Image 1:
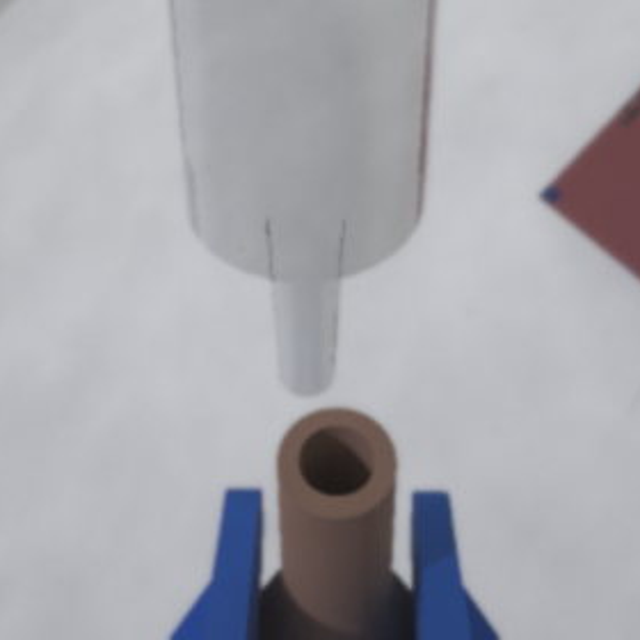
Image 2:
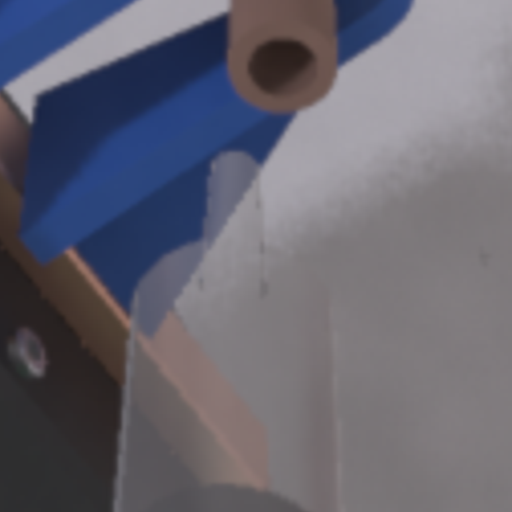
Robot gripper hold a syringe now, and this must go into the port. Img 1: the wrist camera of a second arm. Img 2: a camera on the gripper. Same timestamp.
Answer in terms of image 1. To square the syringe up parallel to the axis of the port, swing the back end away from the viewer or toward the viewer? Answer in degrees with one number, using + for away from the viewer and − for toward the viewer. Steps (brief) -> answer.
If it were straight, the syringe would be seen about 38° from end-on
It's seen about 38° from end-on
Its back end leans 38 - 38 = 0°
=> 0
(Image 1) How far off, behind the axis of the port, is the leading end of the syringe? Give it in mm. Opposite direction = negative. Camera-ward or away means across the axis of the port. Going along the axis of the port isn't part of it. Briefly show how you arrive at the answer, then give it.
Image 1: tip at x=306, y=372, port at x=336, y=460
Image 2: tip at x=235, y=170, port at x=283, y=67
Let g be the gap along the axis, d the offset away from image 1's camera, and s the offset to the right in image 1
s ≈ -2.2 mm
In image 1 it looks 5.5 mm out along the axis: 0.56 g + 0.83 d + 0.02 s = 5.5
In image 2 it looks 8.3 mm out along the axis: 0.57 g - 0.43 d + 0.71 s = 8.3
Solving: g = 14.8 mm, d = -3.3 mm
=> -3.3
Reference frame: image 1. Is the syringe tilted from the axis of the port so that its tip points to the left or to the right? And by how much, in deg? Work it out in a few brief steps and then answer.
Tip at x=306, y=372
30 mm back along its center line: x=303, y=20
If it were straight, that would be at x=300, y=19
The difference has a component of 3.1 px to the right
At about 17.71 px/mm, that's 3.1 / 17.71 = 0.2 mm
Its back end leans asin(0.2 / 30) = 0° that way
=> 0 degrees
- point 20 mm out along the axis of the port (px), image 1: x=337, y=284
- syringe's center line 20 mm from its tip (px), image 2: x=231, y=343
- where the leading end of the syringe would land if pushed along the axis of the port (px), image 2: x=237, y=66
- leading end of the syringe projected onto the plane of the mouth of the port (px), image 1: x=309, y=500
